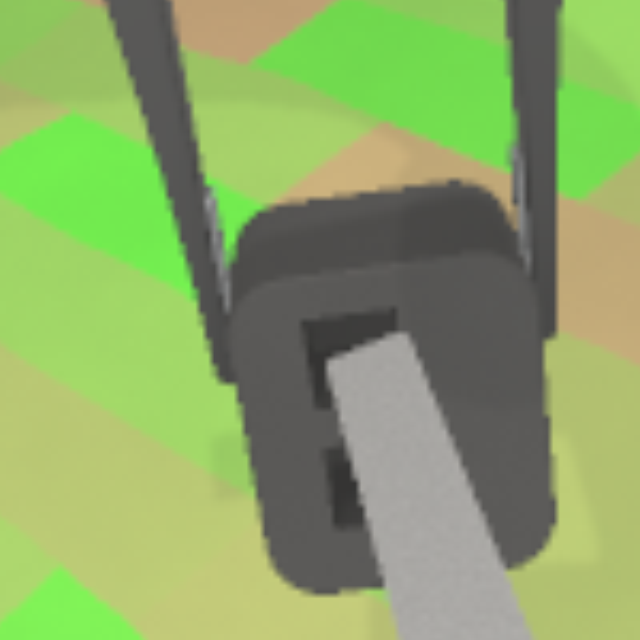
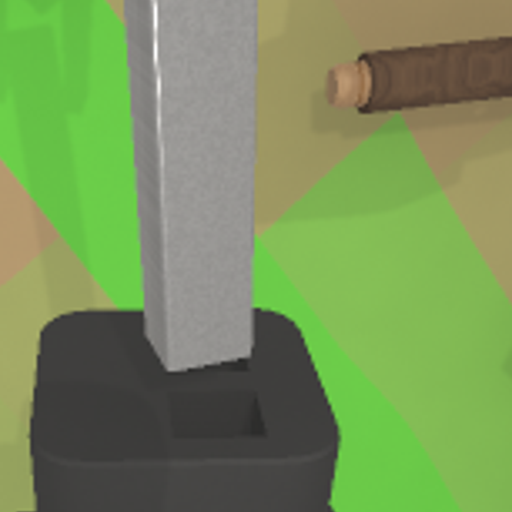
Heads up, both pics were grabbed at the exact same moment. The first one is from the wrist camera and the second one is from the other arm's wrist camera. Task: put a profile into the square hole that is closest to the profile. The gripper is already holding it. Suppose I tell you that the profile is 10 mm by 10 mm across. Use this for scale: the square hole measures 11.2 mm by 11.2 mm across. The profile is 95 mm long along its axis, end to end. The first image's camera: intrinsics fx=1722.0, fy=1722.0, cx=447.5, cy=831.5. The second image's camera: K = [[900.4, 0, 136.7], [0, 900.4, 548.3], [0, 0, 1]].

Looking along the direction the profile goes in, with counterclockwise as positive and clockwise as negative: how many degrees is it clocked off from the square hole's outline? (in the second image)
12.8°
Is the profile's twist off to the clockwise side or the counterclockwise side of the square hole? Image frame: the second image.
counterclockwise
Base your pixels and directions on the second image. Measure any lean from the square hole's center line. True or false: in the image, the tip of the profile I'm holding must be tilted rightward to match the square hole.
False
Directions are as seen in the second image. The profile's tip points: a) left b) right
b
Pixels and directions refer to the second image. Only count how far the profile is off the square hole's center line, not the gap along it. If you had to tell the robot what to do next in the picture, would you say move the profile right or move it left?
I'd say move it right.
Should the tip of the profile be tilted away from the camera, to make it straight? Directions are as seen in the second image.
No
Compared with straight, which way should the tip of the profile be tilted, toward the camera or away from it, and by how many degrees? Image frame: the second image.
Toward the camera, 2.3°
